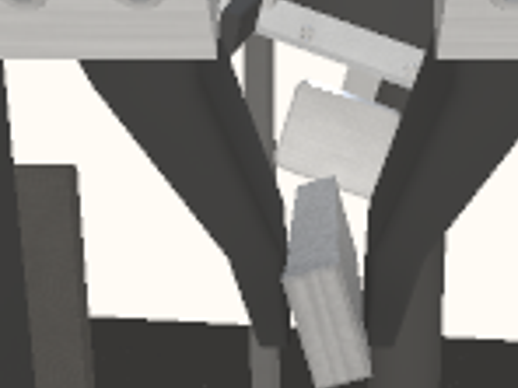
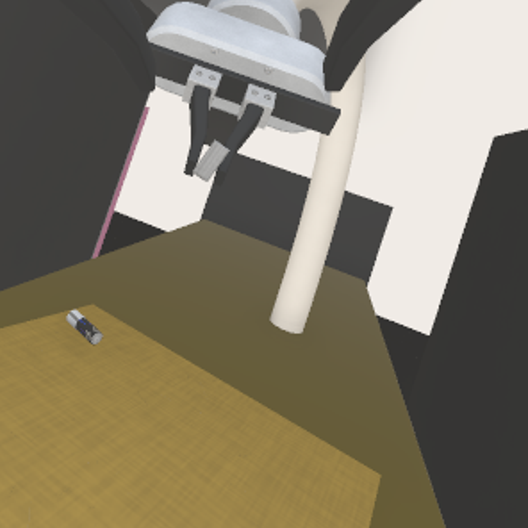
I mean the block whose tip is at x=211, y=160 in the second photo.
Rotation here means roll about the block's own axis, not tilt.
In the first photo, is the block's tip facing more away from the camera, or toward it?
away
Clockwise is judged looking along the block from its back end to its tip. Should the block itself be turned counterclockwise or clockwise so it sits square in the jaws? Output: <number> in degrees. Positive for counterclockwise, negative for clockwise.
-16
